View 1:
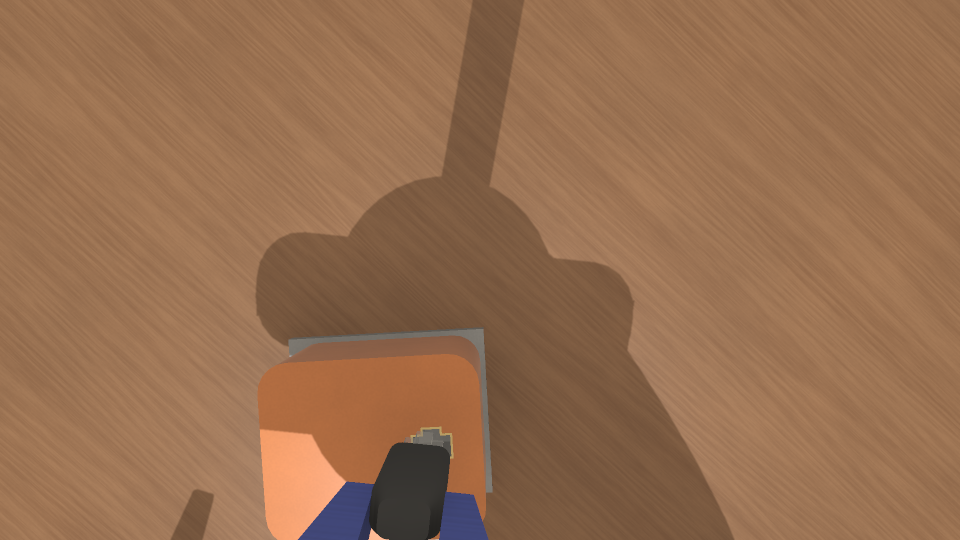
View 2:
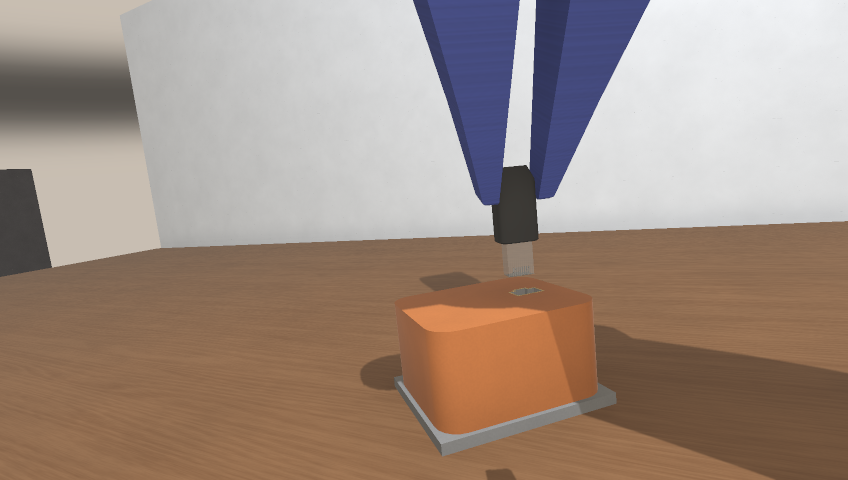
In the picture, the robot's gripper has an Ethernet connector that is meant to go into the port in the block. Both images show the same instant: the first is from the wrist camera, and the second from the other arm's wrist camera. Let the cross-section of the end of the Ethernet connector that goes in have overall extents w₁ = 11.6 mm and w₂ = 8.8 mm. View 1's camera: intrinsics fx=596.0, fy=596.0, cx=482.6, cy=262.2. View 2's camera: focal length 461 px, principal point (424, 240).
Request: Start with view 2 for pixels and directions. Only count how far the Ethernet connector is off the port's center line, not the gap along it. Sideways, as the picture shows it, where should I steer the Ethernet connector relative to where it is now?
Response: Further right

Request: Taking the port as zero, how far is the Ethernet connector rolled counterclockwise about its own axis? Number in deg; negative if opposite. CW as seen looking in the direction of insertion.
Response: -9

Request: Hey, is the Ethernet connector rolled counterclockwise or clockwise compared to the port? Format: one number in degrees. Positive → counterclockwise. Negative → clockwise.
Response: -9

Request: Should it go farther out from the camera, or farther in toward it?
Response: Farther in toward the camera, 1 mm.

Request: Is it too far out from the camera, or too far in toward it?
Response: Too far out from the camera, 1 mm.

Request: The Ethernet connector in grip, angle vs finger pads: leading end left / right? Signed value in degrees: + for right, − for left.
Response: 0
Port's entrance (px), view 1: (432, 446)
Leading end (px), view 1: (423, 449)
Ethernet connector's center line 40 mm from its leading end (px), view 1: (407, 506)
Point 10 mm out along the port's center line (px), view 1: (429, 458)
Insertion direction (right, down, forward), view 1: [0.00, -0.03, 1.00]
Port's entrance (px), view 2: (526, 291)
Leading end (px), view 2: (518, 274)
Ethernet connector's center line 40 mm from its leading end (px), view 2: (512, 183)
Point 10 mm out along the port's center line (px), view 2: (524, 269)
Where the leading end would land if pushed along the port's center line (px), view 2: (520, 291)
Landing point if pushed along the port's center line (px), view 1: (426, 440)
